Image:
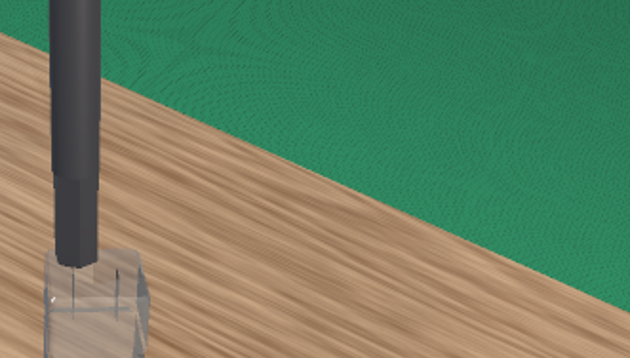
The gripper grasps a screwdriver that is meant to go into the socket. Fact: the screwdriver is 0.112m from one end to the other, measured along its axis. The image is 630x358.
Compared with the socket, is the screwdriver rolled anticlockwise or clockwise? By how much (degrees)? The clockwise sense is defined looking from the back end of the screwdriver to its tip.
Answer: Anticlockwise, 5°

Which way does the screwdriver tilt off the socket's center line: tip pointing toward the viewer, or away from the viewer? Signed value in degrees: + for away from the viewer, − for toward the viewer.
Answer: -1

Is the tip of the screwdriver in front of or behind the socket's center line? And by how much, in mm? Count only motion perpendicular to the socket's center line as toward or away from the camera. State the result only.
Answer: In front, 0.2 mm

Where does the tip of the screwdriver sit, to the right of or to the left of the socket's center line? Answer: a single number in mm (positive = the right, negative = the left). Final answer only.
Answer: -2.1

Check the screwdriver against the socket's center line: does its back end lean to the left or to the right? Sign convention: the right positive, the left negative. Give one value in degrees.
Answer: -1

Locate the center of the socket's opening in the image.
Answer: (95, 272)

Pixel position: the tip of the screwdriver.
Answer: (76, 259)

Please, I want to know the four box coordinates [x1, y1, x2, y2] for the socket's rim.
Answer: [72, 260, 119, 284]

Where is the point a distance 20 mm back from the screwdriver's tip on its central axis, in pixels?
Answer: (75, 70)

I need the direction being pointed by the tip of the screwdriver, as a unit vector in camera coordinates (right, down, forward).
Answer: [-0.02, 0.84, 0.54]

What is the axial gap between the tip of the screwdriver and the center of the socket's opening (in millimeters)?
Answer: 1.6 mm

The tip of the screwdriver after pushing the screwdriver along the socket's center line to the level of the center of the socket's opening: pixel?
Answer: (76, 272)
